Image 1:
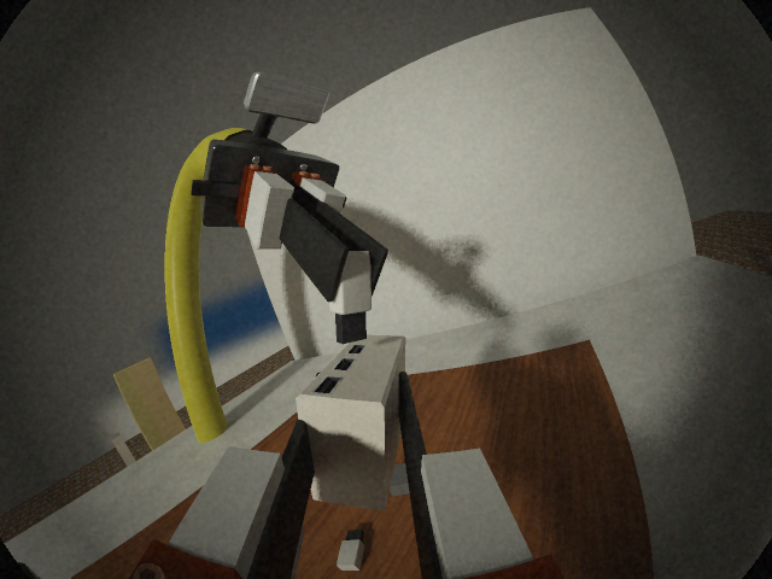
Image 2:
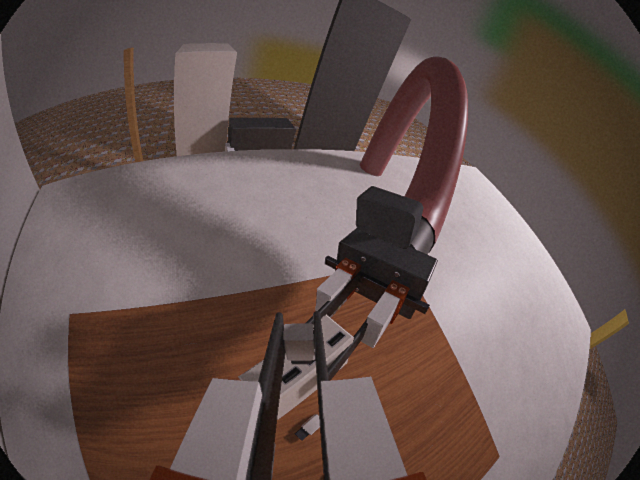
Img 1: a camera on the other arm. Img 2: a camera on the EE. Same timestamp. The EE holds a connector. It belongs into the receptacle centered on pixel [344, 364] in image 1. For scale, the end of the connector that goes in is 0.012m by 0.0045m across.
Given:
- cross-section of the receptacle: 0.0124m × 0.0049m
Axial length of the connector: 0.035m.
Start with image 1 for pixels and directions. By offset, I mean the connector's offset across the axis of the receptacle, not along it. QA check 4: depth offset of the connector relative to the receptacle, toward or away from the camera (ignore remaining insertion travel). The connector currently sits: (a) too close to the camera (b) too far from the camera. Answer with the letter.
b
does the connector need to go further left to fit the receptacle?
yes
